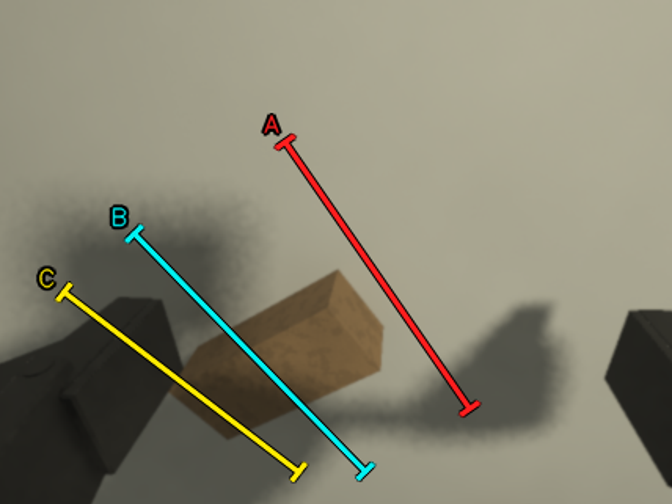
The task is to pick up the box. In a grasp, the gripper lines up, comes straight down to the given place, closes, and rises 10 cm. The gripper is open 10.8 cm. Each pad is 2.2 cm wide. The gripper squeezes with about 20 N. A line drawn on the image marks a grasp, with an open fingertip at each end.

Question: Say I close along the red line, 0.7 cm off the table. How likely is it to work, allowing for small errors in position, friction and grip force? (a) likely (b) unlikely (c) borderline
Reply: b
